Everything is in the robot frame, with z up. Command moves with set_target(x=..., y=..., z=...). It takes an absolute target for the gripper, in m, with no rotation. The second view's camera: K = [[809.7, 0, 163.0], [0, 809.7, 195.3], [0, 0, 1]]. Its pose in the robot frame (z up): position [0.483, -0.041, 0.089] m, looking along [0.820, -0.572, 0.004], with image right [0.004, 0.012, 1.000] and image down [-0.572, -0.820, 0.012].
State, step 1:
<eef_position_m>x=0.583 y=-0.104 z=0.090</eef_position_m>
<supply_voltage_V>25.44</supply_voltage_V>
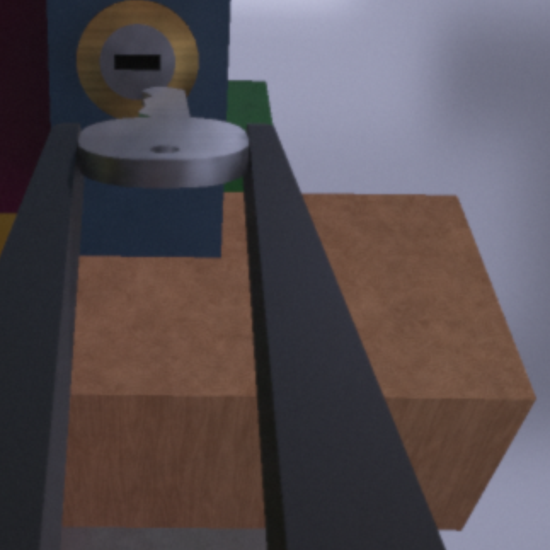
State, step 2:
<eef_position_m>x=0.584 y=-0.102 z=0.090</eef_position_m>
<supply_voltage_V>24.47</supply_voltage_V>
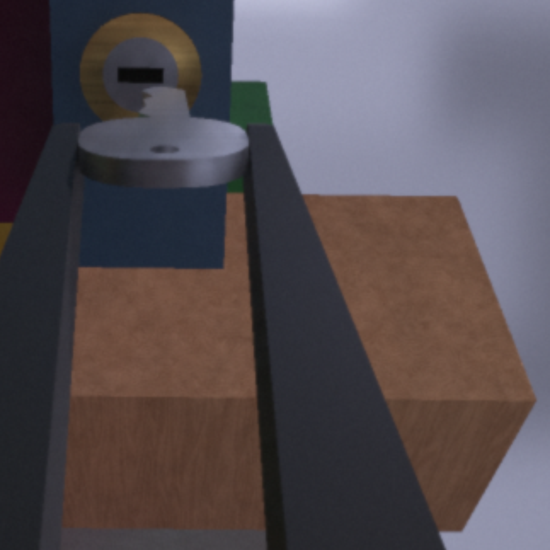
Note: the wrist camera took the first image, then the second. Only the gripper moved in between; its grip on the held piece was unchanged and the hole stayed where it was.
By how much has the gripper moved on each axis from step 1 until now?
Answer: x=0.001 y=0.002 z=0.000
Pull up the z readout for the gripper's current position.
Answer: 0.090
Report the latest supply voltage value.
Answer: 24.47 V
